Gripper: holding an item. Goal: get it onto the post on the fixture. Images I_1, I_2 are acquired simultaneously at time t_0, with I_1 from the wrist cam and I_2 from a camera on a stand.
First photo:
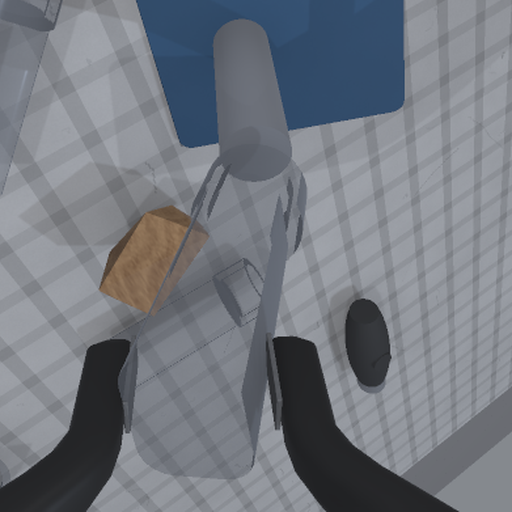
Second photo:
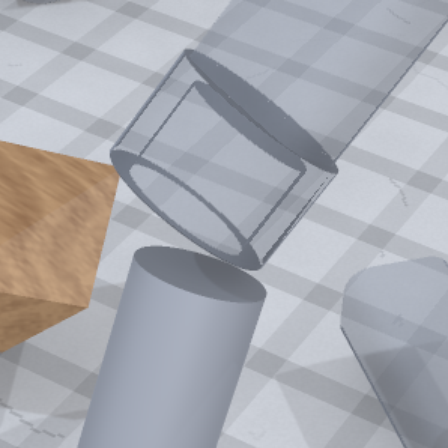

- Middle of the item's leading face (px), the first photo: [255, 190]
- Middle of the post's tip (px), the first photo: [255, 154]
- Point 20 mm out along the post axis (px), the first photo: [263, 205]
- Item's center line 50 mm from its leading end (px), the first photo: [220, 308]
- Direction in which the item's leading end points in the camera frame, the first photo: [0.22, -0.36, 0.91]
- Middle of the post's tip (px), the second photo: [200, 273]
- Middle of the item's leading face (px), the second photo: [186, 209]
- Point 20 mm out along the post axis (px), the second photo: [241, 143]
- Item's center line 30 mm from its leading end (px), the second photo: [314, 44]
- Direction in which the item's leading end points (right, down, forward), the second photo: [-0.61, 0.73, 0.29]
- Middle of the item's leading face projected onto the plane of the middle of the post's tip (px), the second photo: [172, 255]
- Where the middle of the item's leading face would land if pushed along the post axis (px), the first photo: [253, 172]
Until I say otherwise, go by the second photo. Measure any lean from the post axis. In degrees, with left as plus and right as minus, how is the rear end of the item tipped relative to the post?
-20°
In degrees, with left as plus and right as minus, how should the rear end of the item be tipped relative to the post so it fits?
+20°
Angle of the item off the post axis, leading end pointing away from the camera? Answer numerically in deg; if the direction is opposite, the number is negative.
-1
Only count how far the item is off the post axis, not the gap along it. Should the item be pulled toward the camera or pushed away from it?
pulled
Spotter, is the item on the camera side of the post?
No
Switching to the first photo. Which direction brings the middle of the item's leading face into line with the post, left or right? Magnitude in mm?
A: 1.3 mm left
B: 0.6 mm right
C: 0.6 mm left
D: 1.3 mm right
D
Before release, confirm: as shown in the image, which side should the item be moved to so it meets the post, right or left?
Right
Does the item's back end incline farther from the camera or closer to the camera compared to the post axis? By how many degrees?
Closer, 17°
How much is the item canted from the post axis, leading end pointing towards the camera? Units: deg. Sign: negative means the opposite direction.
-17
